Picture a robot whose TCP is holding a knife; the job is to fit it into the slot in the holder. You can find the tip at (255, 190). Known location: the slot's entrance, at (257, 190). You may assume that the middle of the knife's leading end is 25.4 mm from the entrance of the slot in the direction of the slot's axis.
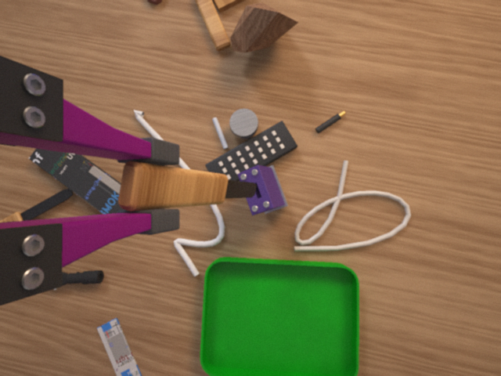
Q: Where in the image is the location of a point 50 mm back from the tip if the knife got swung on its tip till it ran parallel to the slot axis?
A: (231, 191)
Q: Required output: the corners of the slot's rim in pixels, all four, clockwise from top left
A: (252, 184), (256, 182), (261, 197), (257, 198)
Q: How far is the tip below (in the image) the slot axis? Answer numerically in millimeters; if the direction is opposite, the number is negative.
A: -0.6
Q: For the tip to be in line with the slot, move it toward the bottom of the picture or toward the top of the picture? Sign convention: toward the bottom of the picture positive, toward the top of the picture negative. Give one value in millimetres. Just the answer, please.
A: 0.6
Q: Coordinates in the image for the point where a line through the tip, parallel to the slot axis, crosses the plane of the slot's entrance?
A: (263, 189)
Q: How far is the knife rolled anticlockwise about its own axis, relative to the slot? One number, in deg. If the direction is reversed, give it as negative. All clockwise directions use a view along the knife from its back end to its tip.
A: -31
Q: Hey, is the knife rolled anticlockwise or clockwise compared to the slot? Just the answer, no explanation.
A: clockwise
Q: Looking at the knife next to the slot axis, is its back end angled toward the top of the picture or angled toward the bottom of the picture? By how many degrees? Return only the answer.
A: up, 2°
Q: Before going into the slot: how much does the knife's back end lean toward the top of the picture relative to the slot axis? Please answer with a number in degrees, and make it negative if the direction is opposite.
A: 2
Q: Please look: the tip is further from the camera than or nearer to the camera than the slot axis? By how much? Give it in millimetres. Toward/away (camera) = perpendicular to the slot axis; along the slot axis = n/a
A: nearer, 7.0 mm
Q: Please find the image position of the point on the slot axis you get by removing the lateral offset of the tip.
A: (247, 191)
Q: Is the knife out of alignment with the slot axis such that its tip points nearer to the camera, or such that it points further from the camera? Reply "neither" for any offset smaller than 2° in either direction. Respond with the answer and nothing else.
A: neither
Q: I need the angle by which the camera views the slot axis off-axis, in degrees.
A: 19°
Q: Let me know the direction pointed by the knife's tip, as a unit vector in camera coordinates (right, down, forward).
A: [0.35, 0.02, 0.94]
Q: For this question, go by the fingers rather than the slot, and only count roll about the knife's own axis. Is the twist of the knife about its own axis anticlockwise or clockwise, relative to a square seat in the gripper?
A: clockwise
